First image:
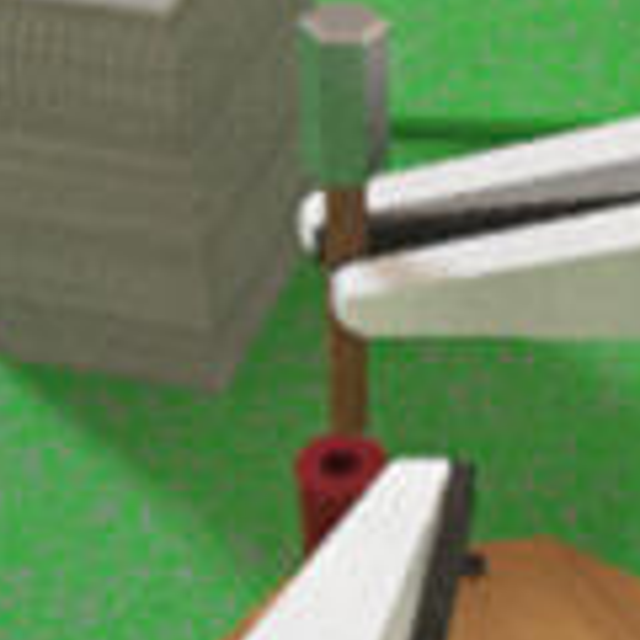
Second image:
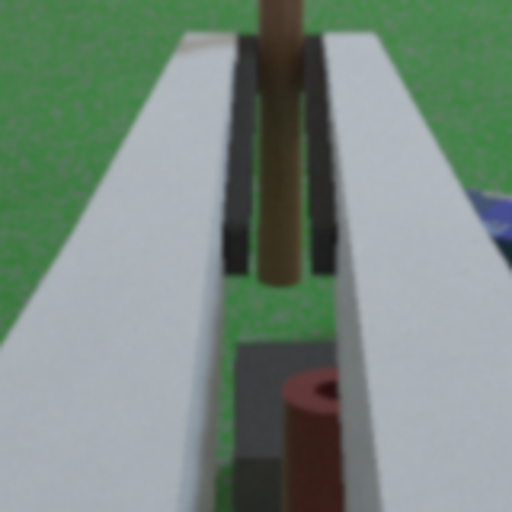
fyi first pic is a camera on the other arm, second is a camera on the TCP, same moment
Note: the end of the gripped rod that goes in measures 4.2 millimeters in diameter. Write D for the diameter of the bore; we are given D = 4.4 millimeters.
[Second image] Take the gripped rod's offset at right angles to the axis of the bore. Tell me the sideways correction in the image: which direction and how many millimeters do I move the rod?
Right, 5 mm
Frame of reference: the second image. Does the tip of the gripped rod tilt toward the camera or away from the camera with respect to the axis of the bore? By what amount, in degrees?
away, 3.1 degrees
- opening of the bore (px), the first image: (340, 463)
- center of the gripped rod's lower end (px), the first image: (348, 422)
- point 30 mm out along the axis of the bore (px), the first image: (321, 241)
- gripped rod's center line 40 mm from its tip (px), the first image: (344, 84)
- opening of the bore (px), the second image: (336, 390)
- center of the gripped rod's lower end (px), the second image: (279, 278)
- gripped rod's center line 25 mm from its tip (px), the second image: (280, 13)
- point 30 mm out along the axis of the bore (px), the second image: (338, 72)
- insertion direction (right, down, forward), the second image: [0.00, 0.99, 0.12]
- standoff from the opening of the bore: 11 mm
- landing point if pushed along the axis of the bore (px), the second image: (279, 390)
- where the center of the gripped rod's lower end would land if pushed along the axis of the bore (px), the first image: (354, 496)
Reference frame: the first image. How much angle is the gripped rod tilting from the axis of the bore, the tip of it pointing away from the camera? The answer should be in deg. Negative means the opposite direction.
-0.8
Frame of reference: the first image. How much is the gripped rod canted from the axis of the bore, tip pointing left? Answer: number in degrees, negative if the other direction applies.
2.9
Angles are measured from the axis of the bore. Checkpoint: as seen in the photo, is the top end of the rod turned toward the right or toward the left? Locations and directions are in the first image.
right
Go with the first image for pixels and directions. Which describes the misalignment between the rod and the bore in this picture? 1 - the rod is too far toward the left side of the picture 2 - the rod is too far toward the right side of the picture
2
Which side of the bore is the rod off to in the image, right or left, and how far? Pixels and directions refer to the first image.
Right, 1 mm
